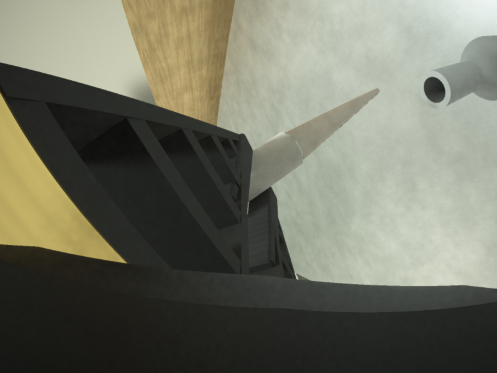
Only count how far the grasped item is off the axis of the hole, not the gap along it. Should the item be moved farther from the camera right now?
No
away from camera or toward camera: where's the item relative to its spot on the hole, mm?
away from camera, 4.5 mm
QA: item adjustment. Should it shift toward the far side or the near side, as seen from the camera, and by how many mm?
Near side, 4.5 mm
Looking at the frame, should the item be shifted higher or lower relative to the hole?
Lower
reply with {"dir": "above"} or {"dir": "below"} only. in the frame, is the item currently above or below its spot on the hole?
{"dir": "above"}
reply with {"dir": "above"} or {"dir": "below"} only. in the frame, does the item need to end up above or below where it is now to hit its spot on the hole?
{"dir": "below"}
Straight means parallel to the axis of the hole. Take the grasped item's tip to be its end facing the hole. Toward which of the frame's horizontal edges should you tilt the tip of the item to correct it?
Toward the bottom edge
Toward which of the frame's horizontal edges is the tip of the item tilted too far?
Toward the top edge
